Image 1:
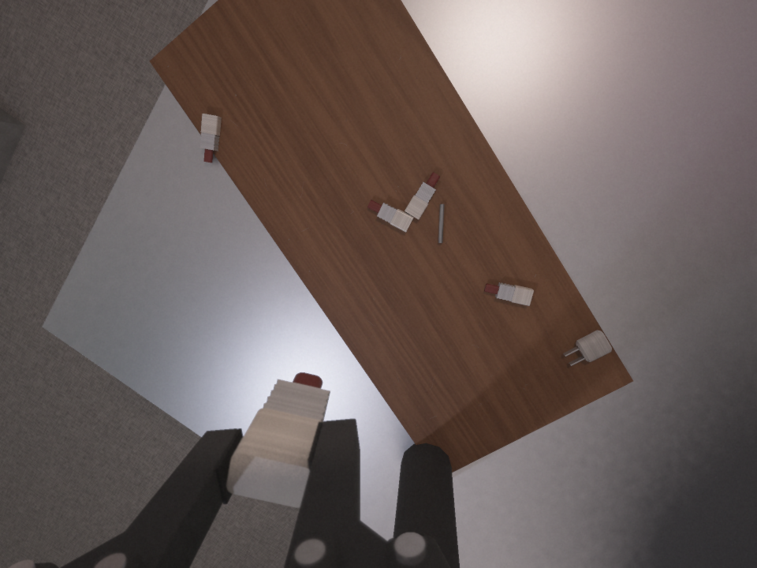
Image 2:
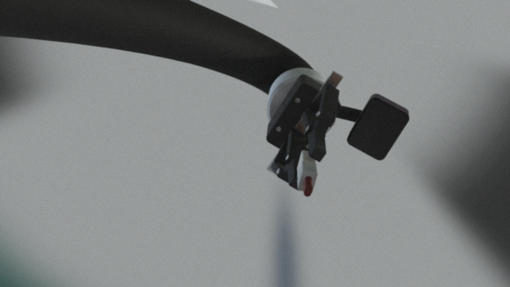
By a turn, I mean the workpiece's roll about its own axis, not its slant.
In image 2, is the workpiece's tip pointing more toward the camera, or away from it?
Toward
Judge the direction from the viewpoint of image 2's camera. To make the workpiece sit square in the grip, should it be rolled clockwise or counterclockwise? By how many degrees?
Clockwise, 19.4 degrees
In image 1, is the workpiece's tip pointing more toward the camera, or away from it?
Away
